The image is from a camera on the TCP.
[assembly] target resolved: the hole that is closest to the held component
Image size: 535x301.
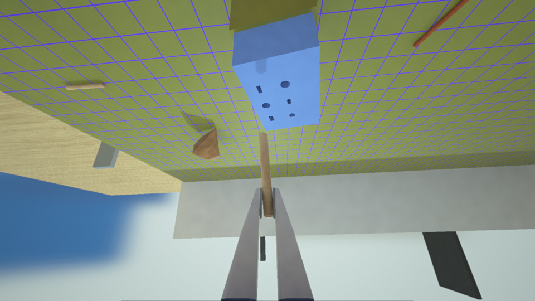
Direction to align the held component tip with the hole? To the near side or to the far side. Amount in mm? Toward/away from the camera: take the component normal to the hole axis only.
0.2 mm to the far side
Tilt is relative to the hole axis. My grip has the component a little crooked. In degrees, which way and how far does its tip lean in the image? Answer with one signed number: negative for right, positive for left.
3°
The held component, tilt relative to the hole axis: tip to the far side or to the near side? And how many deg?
0 degrees
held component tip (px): [263, 133]
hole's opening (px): [266, 105]
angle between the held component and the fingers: 25 degrees
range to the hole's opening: 16.0 cm
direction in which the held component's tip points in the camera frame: [-0.07, -0.91, 0.40]
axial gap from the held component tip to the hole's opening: 26.3 mm
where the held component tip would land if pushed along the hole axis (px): [262, 105]
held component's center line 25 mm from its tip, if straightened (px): [263, 164]
